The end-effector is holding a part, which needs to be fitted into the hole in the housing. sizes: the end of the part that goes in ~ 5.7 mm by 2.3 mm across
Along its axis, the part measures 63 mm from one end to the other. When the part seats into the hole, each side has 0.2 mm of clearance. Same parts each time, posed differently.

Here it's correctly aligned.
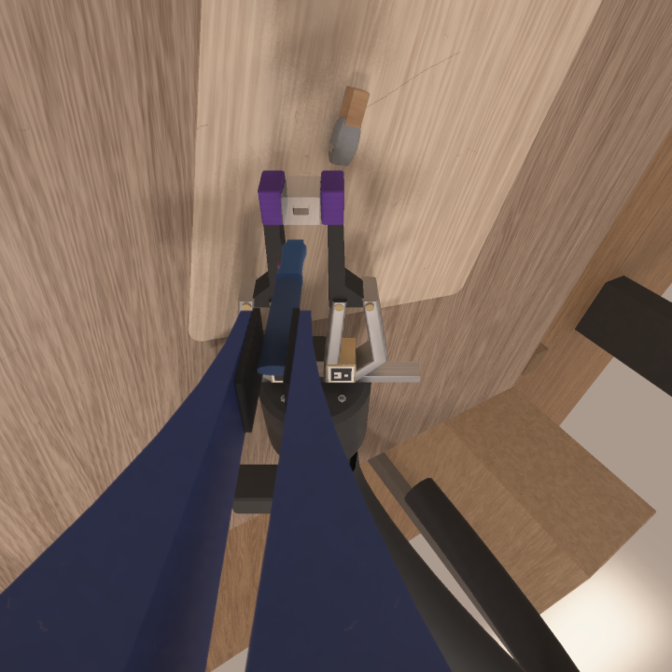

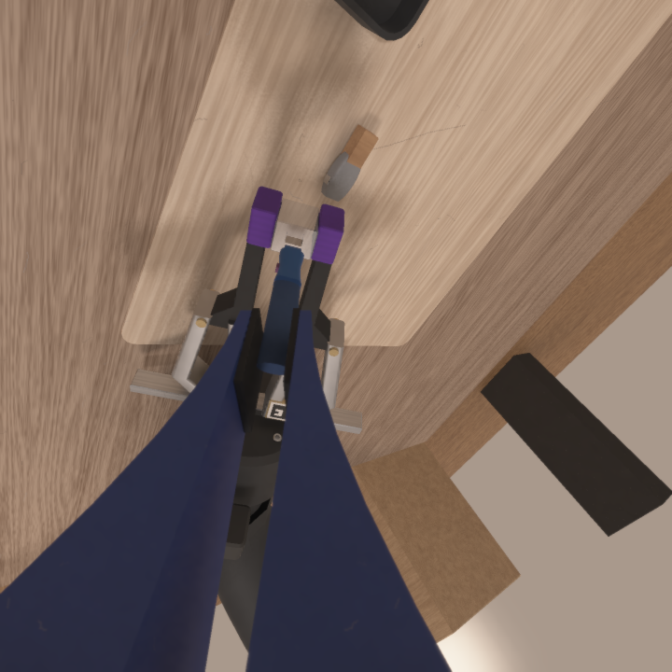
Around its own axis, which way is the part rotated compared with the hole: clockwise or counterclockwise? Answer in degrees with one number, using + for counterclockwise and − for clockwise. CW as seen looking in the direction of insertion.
0

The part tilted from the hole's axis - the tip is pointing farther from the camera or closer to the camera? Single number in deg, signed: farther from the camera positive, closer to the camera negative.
0

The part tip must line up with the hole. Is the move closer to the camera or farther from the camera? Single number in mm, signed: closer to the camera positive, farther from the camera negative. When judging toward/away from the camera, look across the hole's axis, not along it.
0.0

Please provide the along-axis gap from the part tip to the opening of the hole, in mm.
7.1 mm

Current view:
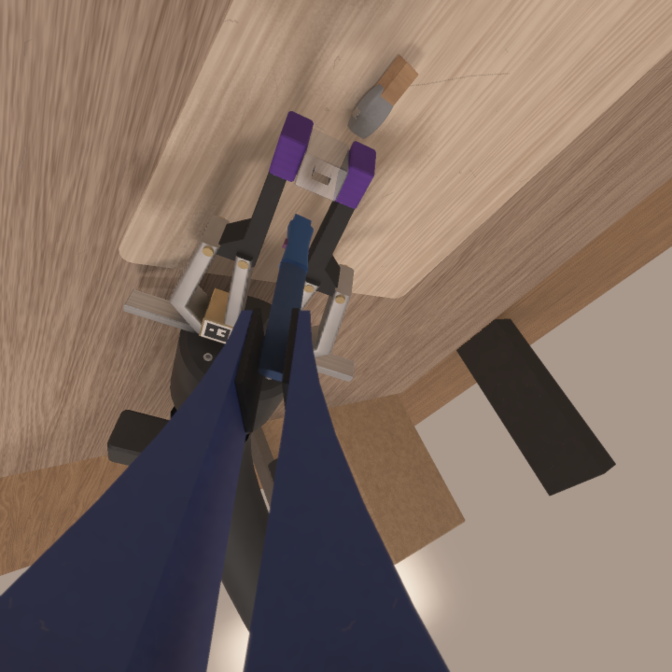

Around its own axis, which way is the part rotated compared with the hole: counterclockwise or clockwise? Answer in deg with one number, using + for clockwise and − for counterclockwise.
4

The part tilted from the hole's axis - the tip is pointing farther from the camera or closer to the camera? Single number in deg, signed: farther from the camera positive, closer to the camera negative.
-4

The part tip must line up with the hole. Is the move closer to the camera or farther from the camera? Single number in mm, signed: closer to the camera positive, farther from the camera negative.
9.3

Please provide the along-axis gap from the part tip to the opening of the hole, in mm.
12.3 mm

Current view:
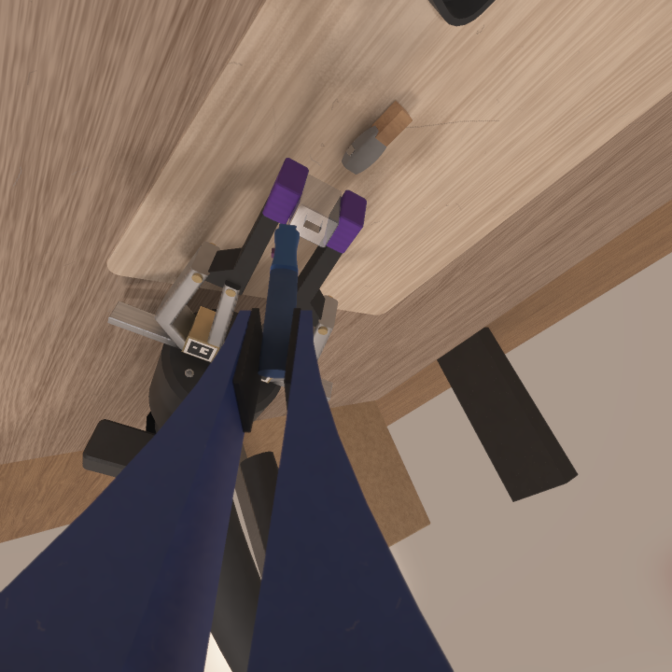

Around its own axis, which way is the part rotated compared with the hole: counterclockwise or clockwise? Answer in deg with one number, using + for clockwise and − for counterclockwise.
-19

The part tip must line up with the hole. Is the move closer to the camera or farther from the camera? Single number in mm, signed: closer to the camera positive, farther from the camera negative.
-1.7

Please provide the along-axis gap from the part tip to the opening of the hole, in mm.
7.2 mm

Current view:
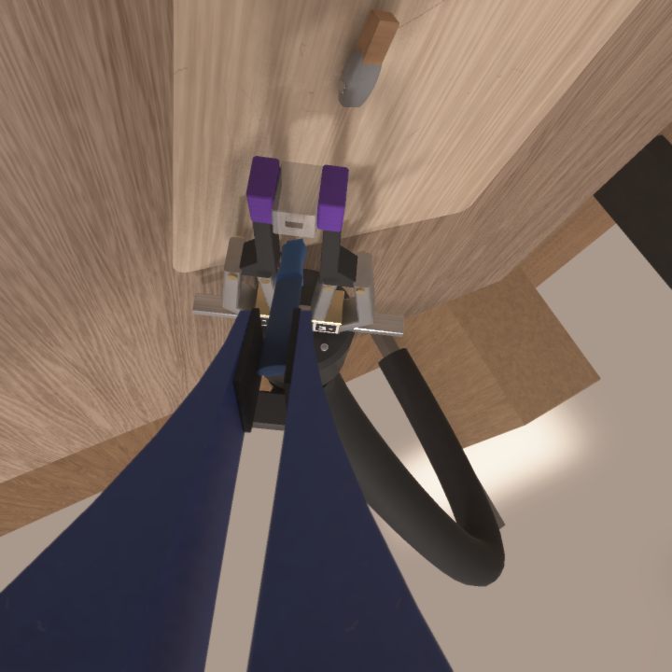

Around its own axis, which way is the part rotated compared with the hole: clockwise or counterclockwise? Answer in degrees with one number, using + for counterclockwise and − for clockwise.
17

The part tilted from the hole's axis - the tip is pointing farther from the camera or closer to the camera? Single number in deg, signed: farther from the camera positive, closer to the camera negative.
23

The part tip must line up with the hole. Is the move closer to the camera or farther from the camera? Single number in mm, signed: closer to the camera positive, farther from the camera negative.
0.3

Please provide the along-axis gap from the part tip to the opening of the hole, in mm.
7.2 mm

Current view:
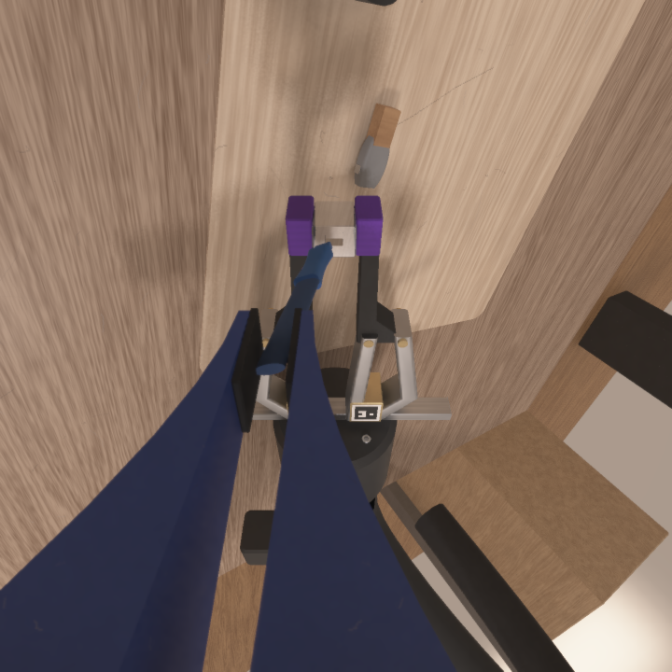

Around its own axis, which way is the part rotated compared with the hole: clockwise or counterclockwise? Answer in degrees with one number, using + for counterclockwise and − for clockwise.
22

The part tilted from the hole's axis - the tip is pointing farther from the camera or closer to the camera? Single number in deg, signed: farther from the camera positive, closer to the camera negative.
-1

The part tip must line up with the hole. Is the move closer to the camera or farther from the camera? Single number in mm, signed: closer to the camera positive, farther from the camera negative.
0.4

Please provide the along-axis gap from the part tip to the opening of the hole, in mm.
2.9 mm

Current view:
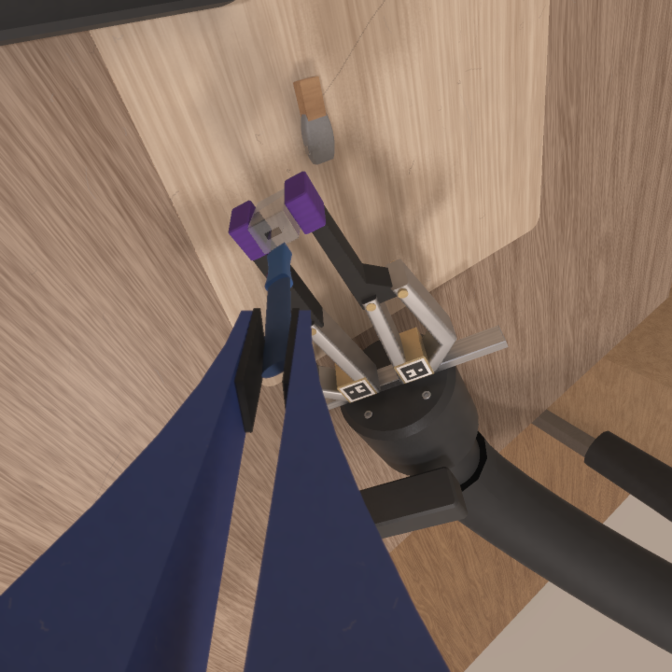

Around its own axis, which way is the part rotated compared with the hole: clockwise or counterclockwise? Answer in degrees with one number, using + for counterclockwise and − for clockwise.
5

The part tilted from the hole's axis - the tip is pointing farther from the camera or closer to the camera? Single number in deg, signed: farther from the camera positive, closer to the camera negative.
4

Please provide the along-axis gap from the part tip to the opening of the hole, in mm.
10.9 mm

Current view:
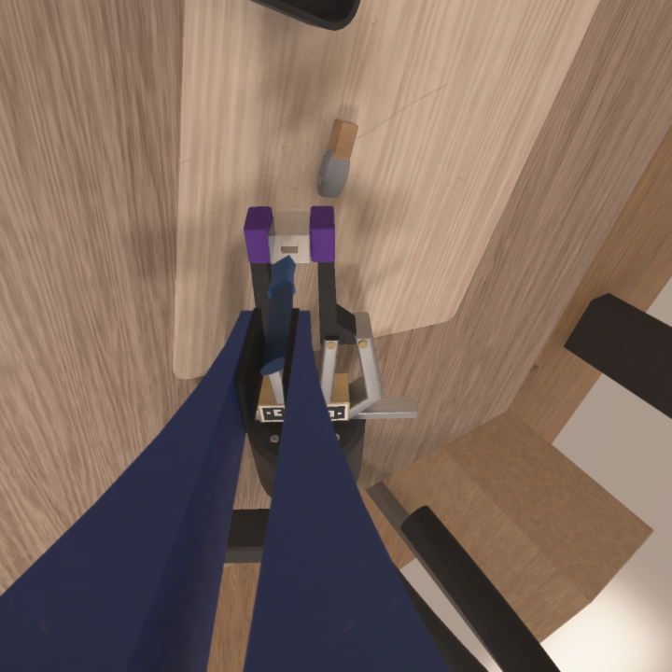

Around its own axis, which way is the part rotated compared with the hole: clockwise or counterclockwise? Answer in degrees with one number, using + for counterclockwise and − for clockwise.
29

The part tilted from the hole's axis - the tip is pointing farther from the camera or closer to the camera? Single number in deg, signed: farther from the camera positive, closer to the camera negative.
5

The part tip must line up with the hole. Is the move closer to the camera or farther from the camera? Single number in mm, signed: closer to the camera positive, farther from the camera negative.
-0.4

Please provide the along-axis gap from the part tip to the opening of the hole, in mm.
10.7 mm
